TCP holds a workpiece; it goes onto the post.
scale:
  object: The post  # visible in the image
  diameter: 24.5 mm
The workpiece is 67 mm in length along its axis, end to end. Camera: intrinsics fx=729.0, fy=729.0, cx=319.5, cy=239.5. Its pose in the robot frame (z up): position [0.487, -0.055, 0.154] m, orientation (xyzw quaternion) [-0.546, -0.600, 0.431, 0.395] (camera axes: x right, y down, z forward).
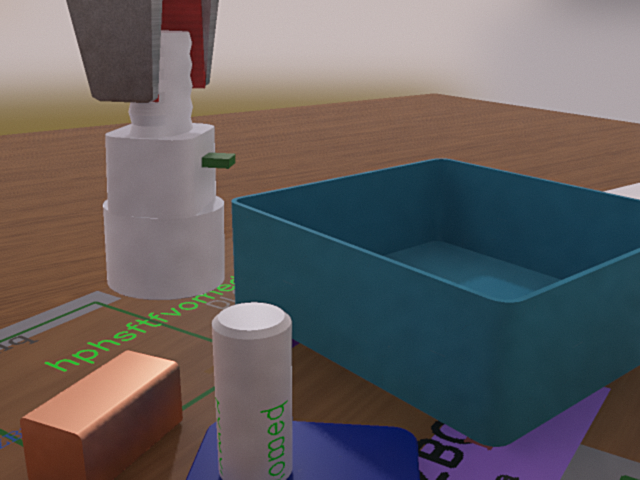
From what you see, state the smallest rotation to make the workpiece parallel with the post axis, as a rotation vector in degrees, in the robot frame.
[2, 2, 0]

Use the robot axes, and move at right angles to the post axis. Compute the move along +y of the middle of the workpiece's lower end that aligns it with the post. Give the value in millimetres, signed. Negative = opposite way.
+20.2

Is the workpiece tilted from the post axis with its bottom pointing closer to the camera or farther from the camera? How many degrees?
1 deg closer

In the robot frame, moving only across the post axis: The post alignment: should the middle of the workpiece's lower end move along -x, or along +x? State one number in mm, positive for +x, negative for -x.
-18.0

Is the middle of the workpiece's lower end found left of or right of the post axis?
left

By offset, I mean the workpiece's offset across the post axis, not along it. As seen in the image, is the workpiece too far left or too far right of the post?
Too far left

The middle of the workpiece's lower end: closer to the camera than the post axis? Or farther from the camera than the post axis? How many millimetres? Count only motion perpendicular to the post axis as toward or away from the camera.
12.4 mm closer

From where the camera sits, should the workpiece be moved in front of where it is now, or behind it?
behind

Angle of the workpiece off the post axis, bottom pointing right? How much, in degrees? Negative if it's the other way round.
-2

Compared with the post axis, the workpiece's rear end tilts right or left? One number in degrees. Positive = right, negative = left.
+2

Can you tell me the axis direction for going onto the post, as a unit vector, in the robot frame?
[0.00, 0.00, -1.00]
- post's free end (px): [251, 315]
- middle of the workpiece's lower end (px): [166, 279]
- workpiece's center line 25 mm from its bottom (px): [164, 192]
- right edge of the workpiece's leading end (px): [224, 278]
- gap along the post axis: 18.4 mm
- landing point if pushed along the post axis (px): [170, 338]
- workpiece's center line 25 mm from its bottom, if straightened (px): [161, 192]
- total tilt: 2 deg
